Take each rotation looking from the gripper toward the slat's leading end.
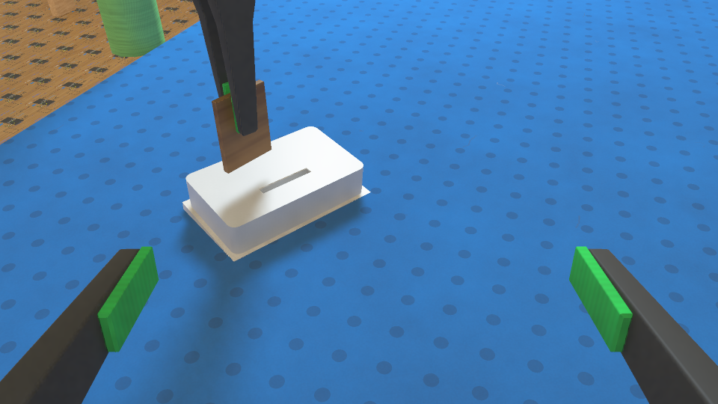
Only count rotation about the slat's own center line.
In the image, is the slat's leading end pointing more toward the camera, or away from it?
Away

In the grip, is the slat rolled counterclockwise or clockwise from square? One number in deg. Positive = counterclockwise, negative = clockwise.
10
